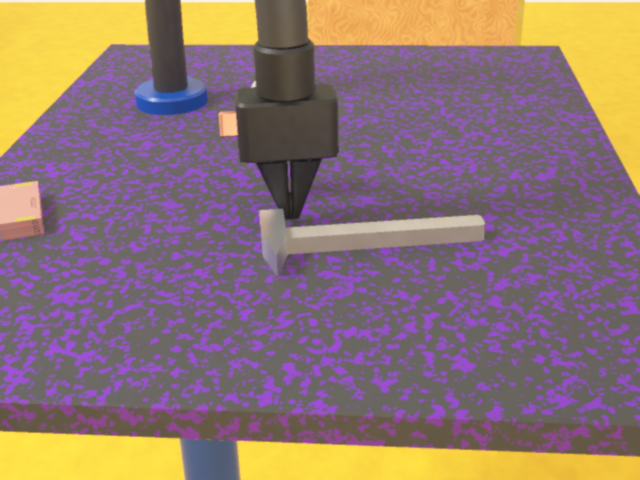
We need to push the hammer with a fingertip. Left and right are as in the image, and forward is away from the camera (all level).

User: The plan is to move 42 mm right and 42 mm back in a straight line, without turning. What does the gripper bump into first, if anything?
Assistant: The hammer
